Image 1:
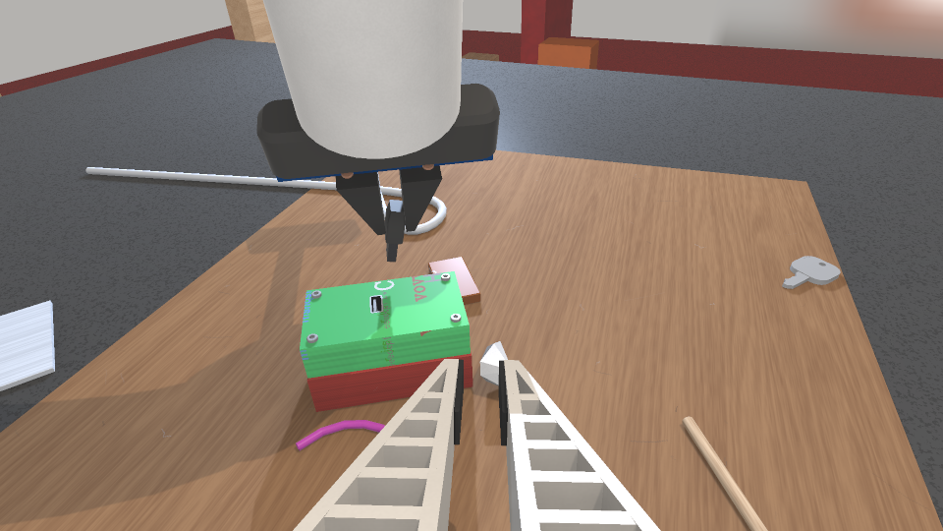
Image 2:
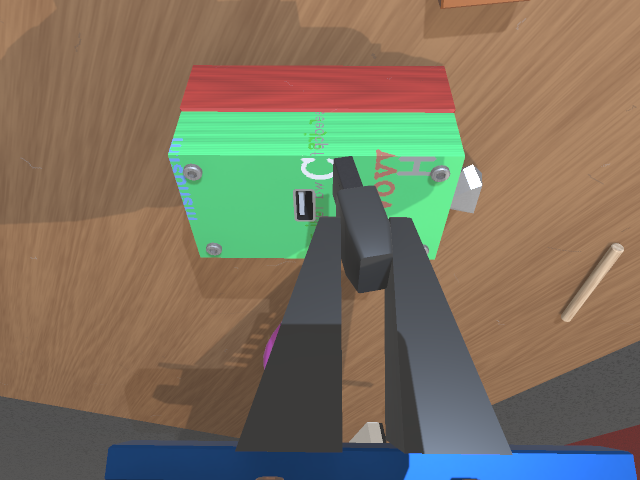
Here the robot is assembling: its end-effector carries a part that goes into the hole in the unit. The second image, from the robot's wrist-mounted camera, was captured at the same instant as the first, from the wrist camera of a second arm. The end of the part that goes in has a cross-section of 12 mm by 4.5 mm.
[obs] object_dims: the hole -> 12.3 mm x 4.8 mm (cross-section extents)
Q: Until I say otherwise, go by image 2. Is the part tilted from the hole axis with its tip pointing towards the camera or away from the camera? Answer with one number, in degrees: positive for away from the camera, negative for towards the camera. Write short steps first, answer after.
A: Tip at (341, 175)
20 mm back along its center line: (363, 239)
If it were straight, that would be at (343, 240)
The difference has a component of 0.3 px towards the camera
At about 2.96 px/mm, that's 0.3 / 2.96 = 0.1 mm
Its tail end leans asin(0.1 / 20) = 0° that way
=> 0
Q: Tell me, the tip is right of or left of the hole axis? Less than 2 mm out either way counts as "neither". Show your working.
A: Tip at (341, 175), hole at (304, 205)
Gap along the axis ≈ 11.8 mm
Pushed straight in, it lands at (341, 142)
Its miss has a component of 35.5 px right
Scale that way ≈ 3.68 px/mm
Offset = 35.5 / 3.68 = 9.6 mm
=> Right
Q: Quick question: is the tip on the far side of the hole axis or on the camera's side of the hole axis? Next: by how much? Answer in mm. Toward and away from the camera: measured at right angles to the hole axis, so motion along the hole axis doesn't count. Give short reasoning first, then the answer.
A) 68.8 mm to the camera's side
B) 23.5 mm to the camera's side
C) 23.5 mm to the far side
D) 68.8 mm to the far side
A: Image 2: tip at (341, 175), hole at (304, 205)
Image 1: tip at (390, 255), hole at (376, 303)
Let g be the gap along the axis, d the offset away from image 2's camera, and s the offset to the right in image 2
s ≈ 9.6 mm
In image 2 it looks -7.6 mm out along the axis: 0.73 g + 0.68 d - 0.03 s = -7.6
In image 1 it looks 23.3 mm out along the axis: 0.79 g - 0.61 d - 0.05 s = 23.3
Solving: g = 11.9 mm, d = -23.5 mm
=> B
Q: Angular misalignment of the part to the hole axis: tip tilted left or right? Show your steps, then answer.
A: Tip at (341, 175)
20 mm back along its center line: (363, 239)
If it were straight, that would be at (343, 240)
The difference has a component of 19.8 px right
At about 4.7 px/mm, that's 19.8 / 4.7 = 4.2 mm
Its tail end leans asin(4.2 / 20) = 12° that way, so its tip points left
=> Left
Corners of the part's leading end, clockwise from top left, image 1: (386, 249), (394, 250), (396, 262), (387, 261)
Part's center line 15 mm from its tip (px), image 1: (393, 230)
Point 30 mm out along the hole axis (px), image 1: (367, 253)
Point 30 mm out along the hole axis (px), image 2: (300, 293)
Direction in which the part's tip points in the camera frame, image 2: [-0.20, -0.76, 0.62]
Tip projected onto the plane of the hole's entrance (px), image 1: (393, 274)
